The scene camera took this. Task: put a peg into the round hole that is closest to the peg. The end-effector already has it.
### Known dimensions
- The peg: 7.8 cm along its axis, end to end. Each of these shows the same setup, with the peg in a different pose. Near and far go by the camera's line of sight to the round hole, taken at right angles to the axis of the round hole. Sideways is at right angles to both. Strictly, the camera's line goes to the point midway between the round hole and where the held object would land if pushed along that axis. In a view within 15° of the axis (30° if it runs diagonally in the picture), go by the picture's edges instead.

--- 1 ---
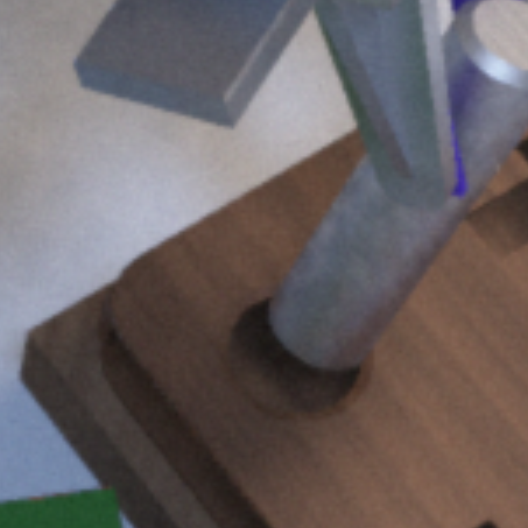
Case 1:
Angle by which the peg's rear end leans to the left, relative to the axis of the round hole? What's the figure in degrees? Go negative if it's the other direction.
-11

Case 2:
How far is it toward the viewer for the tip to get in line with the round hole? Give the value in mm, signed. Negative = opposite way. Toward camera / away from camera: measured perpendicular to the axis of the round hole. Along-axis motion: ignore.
3

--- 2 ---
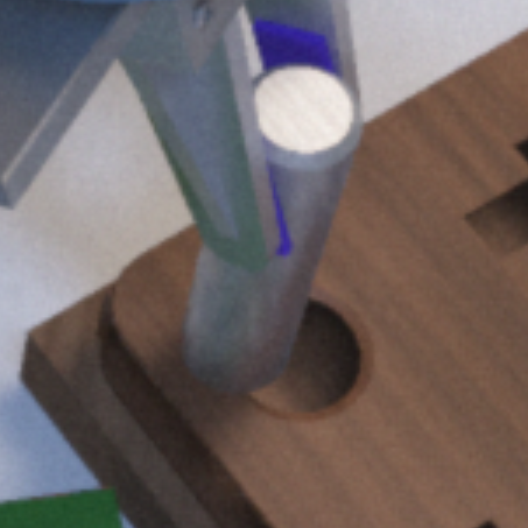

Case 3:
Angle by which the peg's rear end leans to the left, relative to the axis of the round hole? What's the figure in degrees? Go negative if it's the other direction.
0

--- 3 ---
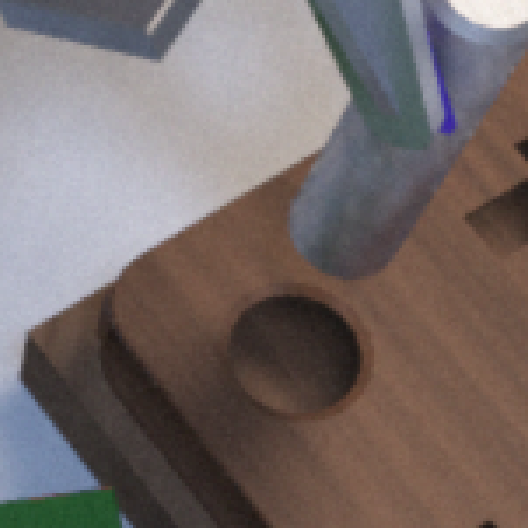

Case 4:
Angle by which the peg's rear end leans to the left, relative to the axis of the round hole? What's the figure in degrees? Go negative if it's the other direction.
-7

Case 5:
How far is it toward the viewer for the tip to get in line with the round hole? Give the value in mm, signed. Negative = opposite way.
10

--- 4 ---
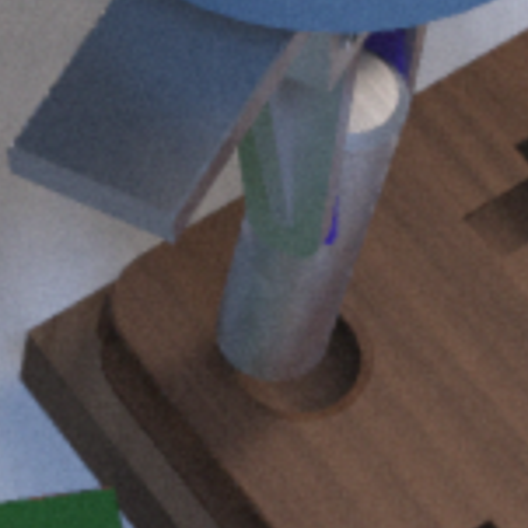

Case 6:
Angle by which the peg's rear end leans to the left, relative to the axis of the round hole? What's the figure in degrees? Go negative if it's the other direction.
0

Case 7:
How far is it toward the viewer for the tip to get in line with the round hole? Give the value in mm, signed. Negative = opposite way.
-5

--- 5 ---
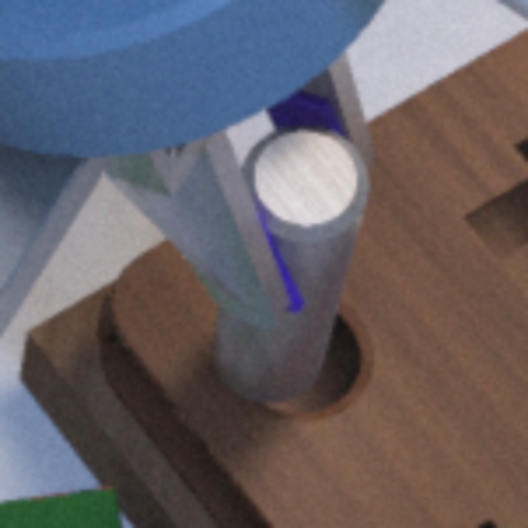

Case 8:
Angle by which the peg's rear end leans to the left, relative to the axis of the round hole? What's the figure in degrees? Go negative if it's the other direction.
2

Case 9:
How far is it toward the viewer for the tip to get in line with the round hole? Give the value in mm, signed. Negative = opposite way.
-4

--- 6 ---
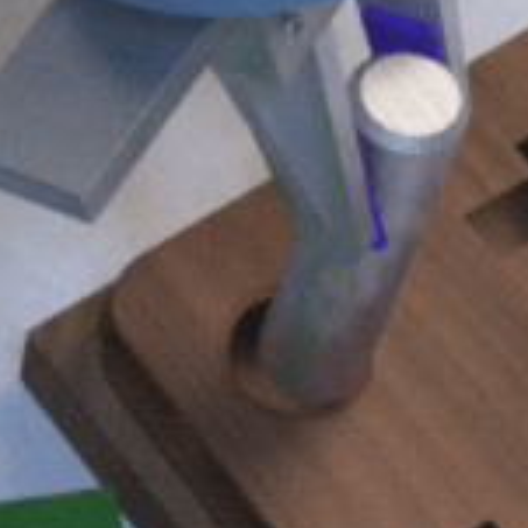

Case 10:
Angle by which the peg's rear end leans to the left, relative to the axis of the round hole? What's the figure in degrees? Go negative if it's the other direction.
-1

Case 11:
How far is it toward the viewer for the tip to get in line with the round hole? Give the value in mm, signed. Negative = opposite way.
-2

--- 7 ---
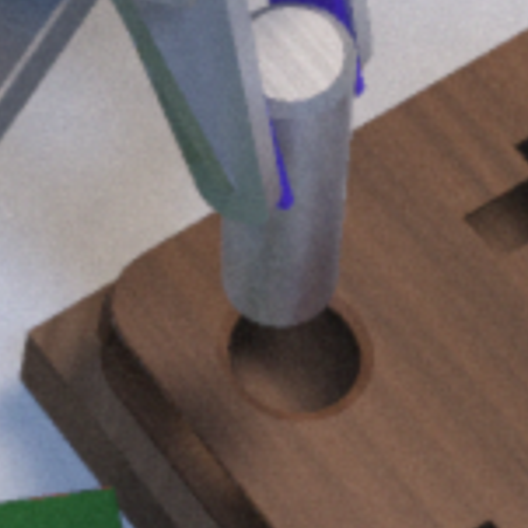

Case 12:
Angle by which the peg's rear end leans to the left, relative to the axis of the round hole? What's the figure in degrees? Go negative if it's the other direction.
6

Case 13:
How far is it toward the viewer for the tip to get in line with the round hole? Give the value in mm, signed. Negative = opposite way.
-4

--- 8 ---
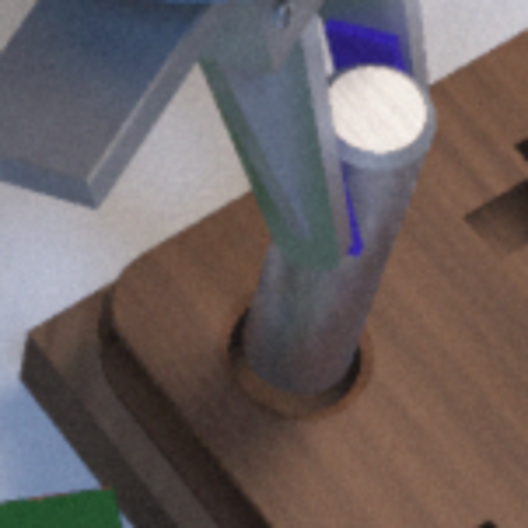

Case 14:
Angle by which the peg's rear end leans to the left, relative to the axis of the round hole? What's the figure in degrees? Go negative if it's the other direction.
0

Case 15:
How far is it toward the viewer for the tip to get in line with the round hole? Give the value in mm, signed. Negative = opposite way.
0
